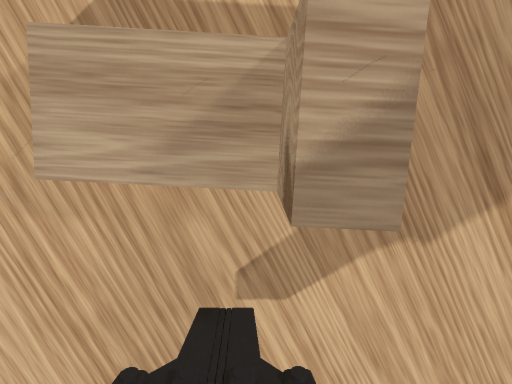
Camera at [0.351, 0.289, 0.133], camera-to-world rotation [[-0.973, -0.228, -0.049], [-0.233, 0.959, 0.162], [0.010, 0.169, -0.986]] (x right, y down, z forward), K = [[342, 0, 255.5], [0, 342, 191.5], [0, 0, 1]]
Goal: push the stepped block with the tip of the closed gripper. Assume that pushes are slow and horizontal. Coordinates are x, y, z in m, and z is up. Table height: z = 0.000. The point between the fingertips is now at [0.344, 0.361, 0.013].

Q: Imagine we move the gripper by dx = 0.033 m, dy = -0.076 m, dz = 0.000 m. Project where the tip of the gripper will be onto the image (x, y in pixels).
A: [181, 102]

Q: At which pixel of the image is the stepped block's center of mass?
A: [238, 114]

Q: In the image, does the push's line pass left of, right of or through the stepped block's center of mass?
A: Left of it

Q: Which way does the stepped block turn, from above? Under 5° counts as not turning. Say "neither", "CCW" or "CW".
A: CW
